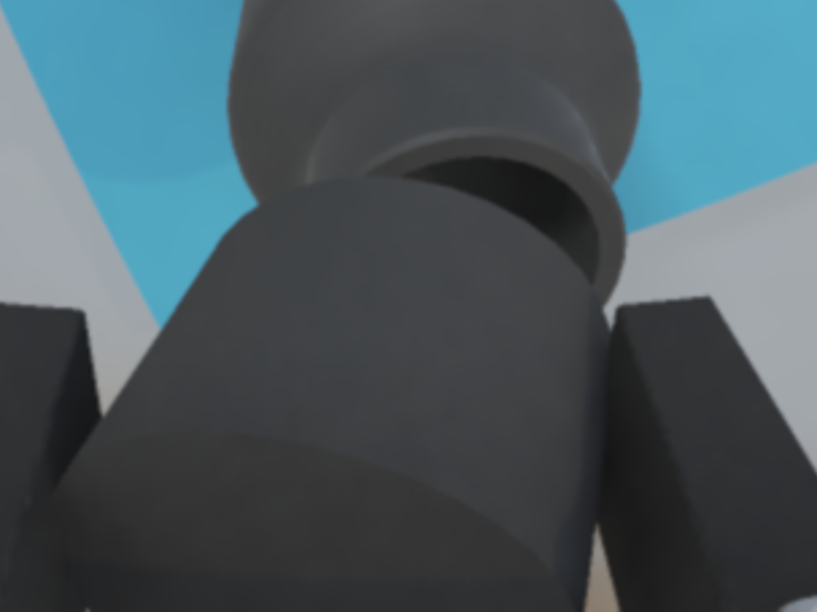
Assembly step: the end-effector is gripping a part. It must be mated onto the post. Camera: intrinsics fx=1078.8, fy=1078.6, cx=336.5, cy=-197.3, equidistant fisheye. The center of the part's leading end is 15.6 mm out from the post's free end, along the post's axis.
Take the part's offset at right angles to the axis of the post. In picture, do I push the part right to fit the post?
Yes
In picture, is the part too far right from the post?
No
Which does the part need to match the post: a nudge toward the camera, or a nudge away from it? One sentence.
It needs a nudge away from the camera.
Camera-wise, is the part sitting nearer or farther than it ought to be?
nearer
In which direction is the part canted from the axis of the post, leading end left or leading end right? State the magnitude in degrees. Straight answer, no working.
Right, 16°
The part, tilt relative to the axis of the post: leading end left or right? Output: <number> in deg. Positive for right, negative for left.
16
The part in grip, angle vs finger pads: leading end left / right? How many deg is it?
Right, 16°
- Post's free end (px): (468, 269)
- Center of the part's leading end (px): (399, 349)
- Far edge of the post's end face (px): (482, 379)
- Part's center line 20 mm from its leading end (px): (344, 502)
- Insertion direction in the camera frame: [-0.01, -0.20, 0.98]
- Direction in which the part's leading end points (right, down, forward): [0.26, -0.22, 0.94]
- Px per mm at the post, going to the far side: 7.2
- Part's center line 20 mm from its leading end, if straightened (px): (414, 504)
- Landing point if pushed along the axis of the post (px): (391, 255)
